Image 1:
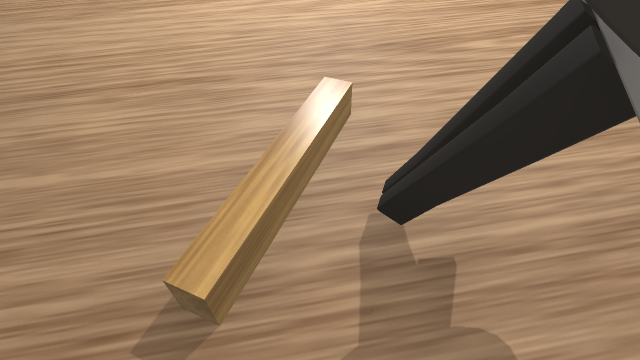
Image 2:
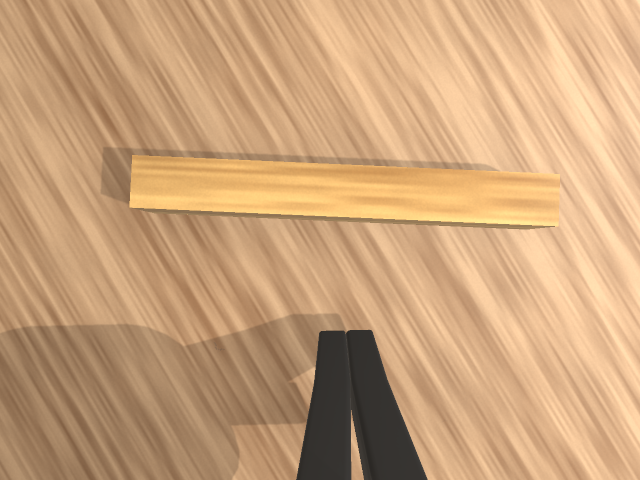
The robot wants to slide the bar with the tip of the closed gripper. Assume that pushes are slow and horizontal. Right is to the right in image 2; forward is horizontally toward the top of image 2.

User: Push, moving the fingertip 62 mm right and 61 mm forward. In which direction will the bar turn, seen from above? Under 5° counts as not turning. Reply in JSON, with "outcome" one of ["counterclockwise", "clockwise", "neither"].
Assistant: {"outcome": "counterclockwise"}
